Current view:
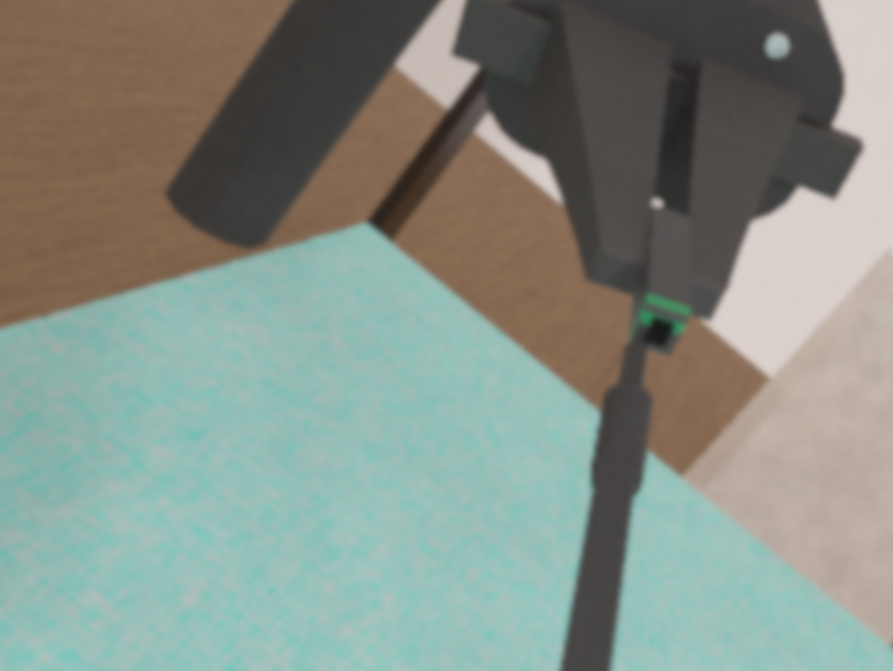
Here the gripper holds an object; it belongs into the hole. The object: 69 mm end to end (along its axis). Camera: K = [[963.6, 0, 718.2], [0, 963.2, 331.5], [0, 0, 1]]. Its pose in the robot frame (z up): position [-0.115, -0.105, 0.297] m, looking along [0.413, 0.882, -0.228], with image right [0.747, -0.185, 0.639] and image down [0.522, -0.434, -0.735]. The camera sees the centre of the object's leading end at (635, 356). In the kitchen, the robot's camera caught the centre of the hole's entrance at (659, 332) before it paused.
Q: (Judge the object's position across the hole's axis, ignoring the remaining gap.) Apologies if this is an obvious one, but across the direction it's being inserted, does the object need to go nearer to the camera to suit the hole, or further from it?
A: nearer
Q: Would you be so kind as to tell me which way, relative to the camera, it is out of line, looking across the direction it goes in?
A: Away from the camera
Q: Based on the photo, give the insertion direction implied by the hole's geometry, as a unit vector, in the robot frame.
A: [0.00, 0.97, 0.24]
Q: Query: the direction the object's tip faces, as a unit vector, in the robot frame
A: [0.05, 0.97, 0.25]
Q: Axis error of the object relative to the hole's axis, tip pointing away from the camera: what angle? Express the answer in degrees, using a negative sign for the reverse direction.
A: 1.1
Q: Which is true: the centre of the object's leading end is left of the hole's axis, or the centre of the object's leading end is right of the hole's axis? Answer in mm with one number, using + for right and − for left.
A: -3.1
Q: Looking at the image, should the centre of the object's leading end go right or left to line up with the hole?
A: Right
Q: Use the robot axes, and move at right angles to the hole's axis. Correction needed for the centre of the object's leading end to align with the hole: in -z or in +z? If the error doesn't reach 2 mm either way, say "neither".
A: +z
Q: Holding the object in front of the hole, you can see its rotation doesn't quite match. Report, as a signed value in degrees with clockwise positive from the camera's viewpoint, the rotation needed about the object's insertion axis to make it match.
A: +16.3 degrees
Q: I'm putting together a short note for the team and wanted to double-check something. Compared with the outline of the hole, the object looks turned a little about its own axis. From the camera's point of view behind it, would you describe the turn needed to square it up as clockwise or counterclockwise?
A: Clockwise
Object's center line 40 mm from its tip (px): (599, 588)
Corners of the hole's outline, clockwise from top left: (653, 315), (677, 323), (664, 349), (640, 341)
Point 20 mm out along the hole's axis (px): (655, 431)
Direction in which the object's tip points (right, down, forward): [0.02, -0.58, 0.82]
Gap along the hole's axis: 2.0 mm
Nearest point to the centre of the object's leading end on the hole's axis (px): (658, 341)
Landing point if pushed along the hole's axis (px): (635, 347)
